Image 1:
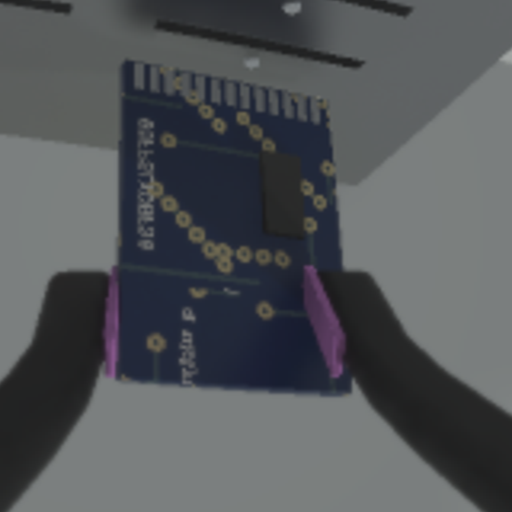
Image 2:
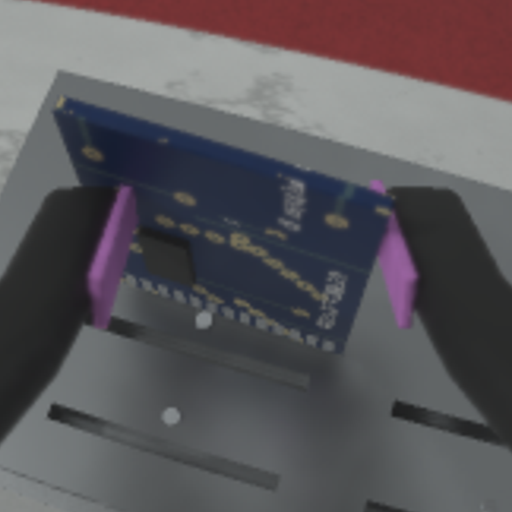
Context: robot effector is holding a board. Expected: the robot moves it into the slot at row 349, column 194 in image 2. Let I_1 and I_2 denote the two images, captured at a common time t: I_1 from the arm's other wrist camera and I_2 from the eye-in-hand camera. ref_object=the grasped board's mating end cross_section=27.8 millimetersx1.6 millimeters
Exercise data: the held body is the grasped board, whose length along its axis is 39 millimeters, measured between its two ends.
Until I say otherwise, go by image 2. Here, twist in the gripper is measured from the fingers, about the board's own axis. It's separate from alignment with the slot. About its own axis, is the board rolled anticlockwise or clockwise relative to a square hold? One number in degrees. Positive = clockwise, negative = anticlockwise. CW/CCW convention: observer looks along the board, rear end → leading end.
19.2
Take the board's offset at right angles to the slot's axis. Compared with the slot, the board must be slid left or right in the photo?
Left
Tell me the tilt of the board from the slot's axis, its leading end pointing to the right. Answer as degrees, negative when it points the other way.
0.0
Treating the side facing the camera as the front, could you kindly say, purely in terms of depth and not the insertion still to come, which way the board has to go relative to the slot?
Toward the front
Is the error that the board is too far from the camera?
Yes
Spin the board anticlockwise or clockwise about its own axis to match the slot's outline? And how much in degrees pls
Anticlockwise, 2.1°
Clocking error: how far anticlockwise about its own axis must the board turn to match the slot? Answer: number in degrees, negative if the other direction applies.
2.1
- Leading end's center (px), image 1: (227, 82)
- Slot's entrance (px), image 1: (263, 45)
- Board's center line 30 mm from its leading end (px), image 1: (237, 309)
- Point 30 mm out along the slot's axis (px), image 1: (278, 271)
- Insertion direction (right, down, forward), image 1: [0.00, -0.92, 0.40]
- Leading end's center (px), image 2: (230, 312)
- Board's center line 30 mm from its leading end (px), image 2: (222, 201)
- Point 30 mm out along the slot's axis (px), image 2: (173, 256)
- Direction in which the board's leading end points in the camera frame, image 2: [0.00, 0.39, 0.92]
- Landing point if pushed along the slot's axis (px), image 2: (231, 320)
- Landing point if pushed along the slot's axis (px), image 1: (226, 61)
